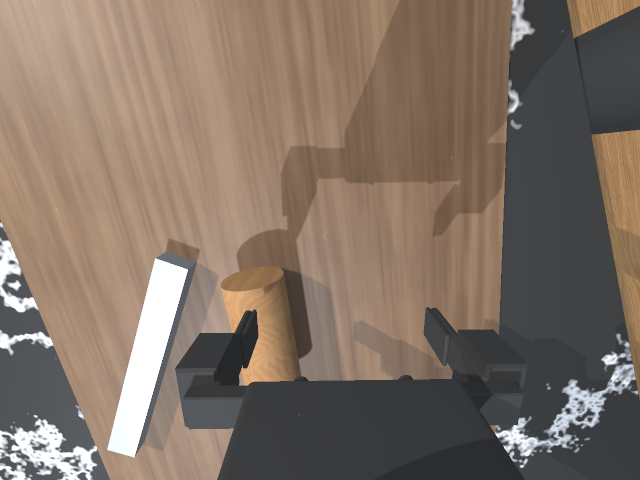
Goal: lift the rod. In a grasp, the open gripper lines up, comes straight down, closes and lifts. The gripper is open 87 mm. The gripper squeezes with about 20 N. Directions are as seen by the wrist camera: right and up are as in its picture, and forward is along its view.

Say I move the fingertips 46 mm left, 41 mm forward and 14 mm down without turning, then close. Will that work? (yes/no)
yes

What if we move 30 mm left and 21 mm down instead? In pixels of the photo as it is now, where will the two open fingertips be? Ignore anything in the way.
(201, 363) and (367, 360)

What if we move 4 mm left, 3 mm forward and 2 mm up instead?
(252, 317) and (415, 315)
